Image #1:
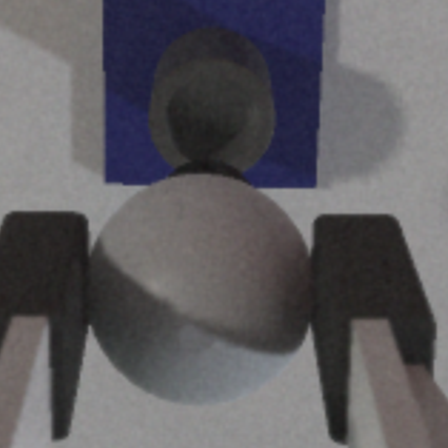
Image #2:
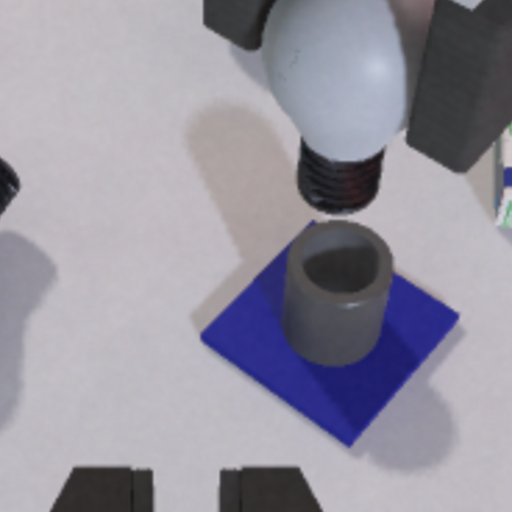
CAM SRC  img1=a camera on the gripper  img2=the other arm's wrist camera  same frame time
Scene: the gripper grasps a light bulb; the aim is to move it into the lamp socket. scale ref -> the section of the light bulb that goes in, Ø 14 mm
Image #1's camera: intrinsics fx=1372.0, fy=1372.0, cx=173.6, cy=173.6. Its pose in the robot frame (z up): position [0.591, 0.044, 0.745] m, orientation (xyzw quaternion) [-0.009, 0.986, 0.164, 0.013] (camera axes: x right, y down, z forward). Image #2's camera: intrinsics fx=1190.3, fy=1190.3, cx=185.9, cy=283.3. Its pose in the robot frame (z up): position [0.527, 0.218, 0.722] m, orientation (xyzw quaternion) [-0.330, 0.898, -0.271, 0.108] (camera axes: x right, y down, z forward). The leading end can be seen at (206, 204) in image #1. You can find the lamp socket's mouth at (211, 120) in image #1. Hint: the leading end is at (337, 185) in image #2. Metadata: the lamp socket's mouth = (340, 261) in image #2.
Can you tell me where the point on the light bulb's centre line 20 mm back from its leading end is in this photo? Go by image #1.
(202, 256)
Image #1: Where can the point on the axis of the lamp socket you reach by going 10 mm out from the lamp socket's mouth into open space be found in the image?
(211, 140)
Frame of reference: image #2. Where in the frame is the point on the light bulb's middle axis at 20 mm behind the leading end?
(348, 100)
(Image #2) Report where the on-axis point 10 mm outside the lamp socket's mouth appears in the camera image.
(346, 229)
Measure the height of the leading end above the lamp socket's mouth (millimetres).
26.1
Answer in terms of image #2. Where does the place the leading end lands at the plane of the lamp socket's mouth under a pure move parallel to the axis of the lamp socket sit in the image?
(324, 274)
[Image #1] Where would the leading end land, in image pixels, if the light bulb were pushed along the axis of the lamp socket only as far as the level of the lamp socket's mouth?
(207, 146)
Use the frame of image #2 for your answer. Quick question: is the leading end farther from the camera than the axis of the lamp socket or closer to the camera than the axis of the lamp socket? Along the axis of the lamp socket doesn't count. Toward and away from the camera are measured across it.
Closer
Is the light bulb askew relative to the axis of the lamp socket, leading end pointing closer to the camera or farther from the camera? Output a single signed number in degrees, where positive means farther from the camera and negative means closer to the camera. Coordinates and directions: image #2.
-1.3
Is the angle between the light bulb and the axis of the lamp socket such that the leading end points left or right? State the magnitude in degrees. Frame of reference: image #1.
1.0 deg right
